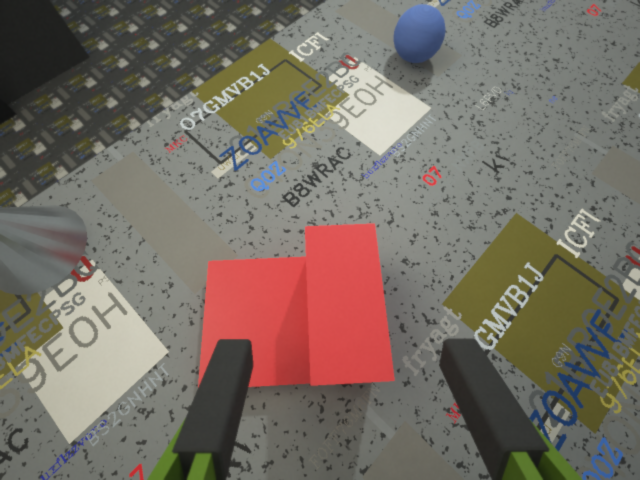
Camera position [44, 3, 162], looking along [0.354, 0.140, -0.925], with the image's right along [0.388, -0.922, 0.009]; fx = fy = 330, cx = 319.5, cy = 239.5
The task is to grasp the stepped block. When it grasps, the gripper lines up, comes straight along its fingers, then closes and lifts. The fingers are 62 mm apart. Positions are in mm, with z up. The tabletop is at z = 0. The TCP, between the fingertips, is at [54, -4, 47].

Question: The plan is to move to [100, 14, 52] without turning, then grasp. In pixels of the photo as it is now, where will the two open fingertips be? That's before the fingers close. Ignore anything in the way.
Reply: [266, 211] and [432, 212]

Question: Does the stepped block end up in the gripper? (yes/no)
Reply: no
